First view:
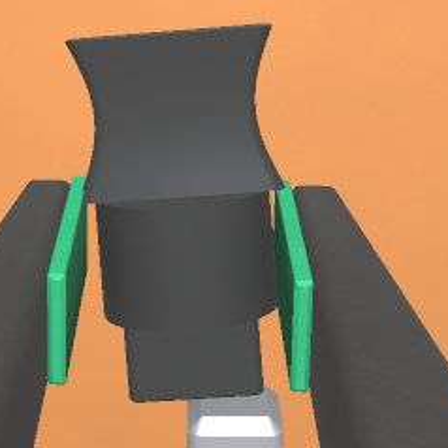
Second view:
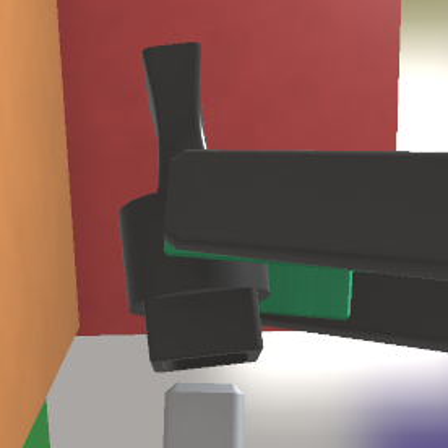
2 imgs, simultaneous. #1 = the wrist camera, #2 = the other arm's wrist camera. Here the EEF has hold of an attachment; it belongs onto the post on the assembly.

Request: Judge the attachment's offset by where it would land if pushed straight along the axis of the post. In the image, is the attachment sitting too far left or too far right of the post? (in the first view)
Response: Left

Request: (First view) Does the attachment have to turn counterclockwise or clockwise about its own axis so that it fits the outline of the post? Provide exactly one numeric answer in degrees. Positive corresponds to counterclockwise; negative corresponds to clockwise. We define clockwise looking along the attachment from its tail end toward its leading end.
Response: 0

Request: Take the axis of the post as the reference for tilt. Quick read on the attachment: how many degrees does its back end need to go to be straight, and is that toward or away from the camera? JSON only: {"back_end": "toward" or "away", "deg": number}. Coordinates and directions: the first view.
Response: {"back_end": "toward", "deg": 8}

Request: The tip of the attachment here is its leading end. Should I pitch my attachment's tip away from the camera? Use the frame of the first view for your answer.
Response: Yes.

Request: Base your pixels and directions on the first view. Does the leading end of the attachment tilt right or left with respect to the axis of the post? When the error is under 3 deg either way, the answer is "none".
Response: Right

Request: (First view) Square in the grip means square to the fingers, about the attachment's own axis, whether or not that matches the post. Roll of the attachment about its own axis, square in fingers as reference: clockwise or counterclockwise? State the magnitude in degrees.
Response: 1 deg clockwise

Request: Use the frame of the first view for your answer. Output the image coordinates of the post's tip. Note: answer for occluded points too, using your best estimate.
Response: (233, 400)

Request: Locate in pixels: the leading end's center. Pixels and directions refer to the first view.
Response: (196, 377)

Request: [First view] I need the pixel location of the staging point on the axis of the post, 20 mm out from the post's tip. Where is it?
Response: (232, 240)

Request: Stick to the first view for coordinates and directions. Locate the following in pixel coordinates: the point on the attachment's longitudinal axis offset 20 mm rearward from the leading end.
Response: (183, 210)

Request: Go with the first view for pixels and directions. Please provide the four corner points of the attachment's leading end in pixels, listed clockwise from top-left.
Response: (135, 360), (257, 352), (264, 395), (129, 404)

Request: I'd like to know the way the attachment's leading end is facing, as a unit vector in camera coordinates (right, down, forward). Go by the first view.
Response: [0.08, 1.00, 0.01]

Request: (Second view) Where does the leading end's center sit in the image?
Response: (206, 361)

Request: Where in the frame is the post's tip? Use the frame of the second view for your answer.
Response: (204, 387)

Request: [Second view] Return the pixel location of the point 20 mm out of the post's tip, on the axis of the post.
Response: (207, 254)

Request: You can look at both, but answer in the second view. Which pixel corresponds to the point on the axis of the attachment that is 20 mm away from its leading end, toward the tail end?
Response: (190, 223)

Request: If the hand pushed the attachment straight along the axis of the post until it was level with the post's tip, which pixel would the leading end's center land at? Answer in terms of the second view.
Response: (206, 382)

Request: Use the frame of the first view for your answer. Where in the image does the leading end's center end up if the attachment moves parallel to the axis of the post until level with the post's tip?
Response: (197, 400)
